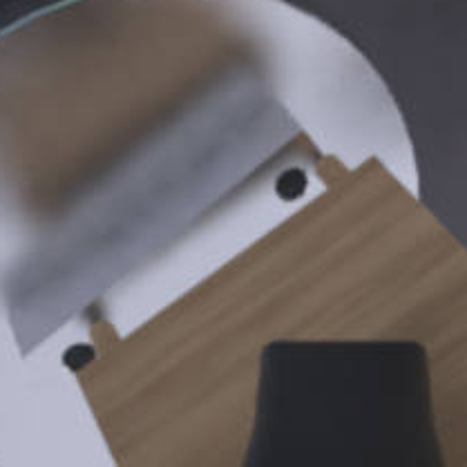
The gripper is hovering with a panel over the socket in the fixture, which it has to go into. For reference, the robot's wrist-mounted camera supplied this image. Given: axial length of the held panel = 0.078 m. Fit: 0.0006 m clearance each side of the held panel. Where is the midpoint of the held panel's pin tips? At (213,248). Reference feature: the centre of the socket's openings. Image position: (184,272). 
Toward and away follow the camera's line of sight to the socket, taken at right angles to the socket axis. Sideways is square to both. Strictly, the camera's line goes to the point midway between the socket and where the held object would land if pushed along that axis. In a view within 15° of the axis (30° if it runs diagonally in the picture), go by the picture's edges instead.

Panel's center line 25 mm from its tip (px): (271,332)
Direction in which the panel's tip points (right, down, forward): [-0.41, -0.61, 0.68]
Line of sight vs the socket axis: 36°
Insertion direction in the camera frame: [-0.39, -0.62, 0.69]
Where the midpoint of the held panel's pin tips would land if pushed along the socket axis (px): (210,244)
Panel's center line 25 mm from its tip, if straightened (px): (266,334)
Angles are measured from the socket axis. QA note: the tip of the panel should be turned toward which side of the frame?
Right
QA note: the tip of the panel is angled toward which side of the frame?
Left
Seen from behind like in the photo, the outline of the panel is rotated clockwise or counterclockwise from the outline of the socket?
clockwise
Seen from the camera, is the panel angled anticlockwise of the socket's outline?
No
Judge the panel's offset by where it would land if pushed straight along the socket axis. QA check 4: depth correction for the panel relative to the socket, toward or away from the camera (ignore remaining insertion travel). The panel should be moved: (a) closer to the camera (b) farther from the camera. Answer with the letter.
b
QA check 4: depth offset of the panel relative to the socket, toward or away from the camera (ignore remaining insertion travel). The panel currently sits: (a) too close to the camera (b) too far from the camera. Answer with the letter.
a
